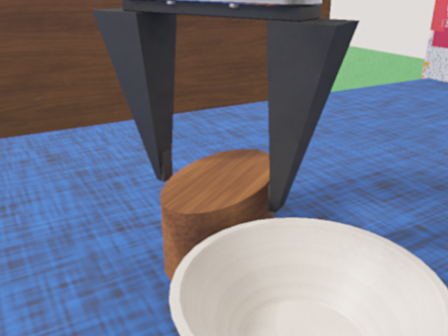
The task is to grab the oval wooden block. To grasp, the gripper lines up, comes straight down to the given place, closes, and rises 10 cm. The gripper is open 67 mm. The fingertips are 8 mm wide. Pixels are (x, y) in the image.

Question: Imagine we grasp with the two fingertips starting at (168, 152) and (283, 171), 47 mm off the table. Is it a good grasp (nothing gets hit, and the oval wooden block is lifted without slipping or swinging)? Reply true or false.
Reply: false
